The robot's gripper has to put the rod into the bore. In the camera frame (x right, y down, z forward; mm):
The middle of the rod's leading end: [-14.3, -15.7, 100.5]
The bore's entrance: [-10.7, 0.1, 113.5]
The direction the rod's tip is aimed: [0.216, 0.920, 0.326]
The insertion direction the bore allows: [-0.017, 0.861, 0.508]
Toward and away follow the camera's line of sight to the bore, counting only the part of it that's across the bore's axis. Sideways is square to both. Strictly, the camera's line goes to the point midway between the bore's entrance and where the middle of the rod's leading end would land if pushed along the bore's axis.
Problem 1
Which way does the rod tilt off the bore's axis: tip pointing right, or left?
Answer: Right
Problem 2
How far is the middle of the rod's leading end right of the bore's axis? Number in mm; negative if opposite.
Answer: -4.3
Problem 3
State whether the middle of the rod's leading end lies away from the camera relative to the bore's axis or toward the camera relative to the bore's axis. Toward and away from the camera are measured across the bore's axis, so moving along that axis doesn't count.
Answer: Toward
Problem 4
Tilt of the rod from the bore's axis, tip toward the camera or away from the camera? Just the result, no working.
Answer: Toward
